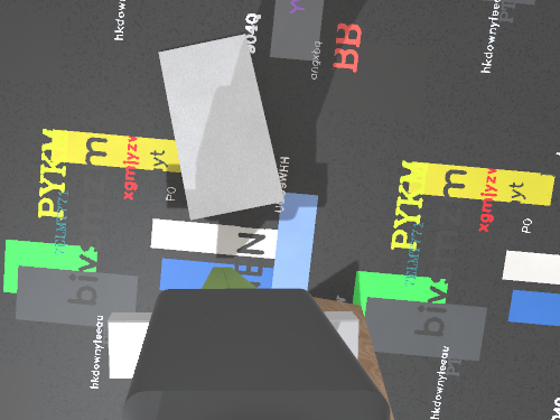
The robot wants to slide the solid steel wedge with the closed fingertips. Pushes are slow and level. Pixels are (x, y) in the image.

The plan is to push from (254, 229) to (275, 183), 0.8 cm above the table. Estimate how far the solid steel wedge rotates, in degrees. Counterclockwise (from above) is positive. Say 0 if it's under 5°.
18
